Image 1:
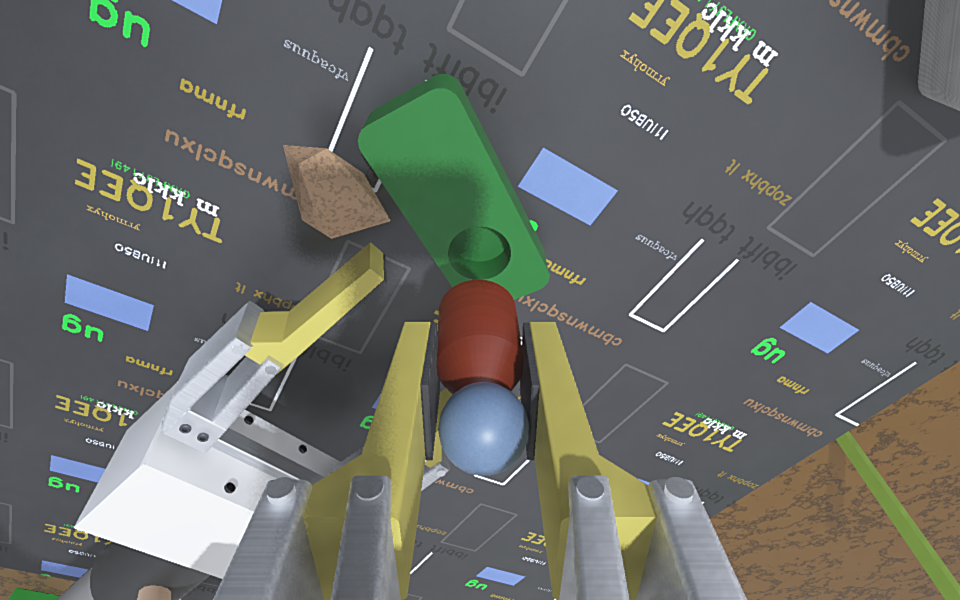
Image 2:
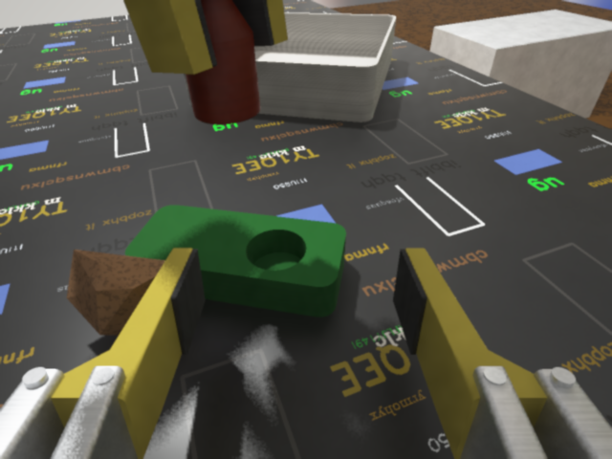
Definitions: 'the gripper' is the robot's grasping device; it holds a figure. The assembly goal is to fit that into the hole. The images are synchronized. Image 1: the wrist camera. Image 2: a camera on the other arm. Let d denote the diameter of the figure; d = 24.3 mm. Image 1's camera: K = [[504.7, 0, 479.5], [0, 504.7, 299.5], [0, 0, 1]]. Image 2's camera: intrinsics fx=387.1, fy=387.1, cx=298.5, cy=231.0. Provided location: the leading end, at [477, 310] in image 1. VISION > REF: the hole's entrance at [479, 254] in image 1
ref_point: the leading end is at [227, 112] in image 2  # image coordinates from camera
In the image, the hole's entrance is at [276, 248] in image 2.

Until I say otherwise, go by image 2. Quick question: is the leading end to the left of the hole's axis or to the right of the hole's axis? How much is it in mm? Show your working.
Leading end at [227, 112], hole at [276, 248]
Gap along the axis ≈ 59.7 mm
Pushed straight in, it lands at [247, 234]
Its miss has a component of 27.0 px left
Scale that way ≈ 2.19 px/mm
Offset = 27.0 / 2.19 = 12.3 mm
So: left, 12.3 mm

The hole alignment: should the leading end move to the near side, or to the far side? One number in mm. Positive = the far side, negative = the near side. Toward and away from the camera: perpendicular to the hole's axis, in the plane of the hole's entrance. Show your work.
Image 2: leading end at [227, 112], hole at [276, 248]
Image 1: leading end at [477, 310], hole at [479, 254]
Let g be the gap along the axis, d the offset away from image 2's camera, and s the offset to the right in image 2
s ≈ -12.3 mm
In image 2 it looks 51.8 mm out along the axis: 0.74 g + 0.67 d + 0.03 s = 51.8
In image 1 it looks 17.6 mm out along the axis: 0.54 g - 0.62 d + 0.57 s = 17.6
Solving: g = 59.5 mm, d = 12.1 mm
So: -12.1

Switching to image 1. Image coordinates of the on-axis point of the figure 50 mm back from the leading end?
[484, 439]

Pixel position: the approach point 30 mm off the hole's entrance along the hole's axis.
[480, 296]

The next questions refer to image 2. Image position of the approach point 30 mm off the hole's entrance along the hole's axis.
[270, 193]

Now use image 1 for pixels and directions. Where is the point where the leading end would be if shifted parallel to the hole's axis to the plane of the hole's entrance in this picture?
[476, 218]

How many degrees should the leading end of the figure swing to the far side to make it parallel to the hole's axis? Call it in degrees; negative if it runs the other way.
-1
